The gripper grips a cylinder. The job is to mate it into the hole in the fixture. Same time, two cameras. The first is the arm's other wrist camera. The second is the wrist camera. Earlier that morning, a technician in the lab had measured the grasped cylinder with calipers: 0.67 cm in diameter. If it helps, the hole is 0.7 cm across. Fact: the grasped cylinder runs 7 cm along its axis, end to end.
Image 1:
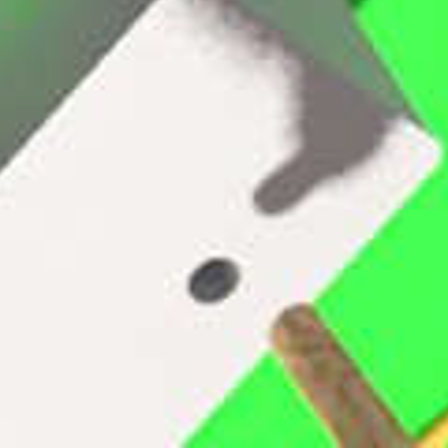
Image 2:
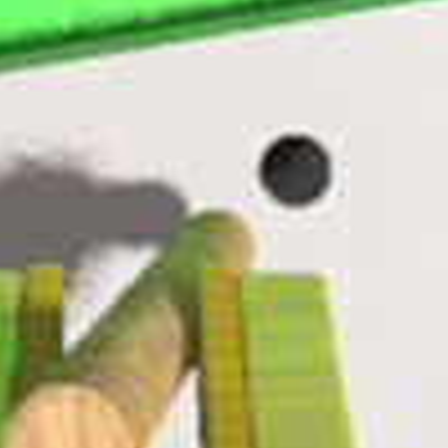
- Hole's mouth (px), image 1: (214, 281)
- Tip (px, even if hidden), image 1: (292, 326)
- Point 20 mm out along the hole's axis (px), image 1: (262, 402)
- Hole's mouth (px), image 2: (295, 170)
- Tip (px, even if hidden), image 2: (217, 246)
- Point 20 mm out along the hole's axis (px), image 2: (315, 197)
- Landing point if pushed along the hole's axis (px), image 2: (208, 217)
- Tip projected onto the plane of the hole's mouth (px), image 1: (245, 220)

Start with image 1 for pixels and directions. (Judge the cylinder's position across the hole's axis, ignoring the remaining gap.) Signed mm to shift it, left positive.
6 mm

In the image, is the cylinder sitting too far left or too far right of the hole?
Right

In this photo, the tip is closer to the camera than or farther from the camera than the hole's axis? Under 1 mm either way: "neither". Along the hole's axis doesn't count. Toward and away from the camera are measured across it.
Closer

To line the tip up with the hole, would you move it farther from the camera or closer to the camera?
Farther

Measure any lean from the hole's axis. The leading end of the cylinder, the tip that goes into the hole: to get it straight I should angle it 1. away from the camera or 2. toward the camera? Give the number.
2

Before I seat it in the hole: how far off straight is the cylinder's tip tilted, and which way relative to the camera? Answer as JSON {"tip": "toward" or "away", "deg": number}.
{"tip": "away", "deg": 3}
